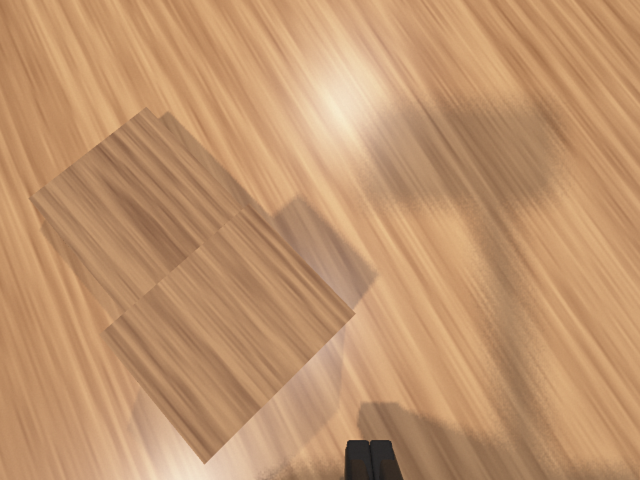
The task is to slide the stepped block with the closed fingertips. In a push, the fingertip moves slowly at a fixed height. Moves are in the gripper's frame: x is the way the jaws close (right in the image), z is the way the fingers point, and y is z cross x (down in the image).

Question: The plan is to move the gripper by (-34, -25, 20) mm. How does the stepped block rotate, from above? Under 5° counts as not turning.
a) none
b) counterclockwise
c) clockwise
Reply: a

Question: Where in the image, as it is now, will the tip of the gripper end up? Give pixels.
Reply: (267, 345)

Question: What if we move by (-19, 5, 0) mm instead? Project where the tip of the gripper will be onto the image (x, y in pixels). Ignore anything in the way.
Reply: (308, 459)

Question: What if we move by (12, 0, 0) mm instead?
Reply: (404, 448)

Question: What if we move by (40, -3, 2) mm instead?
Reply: (492, 438)
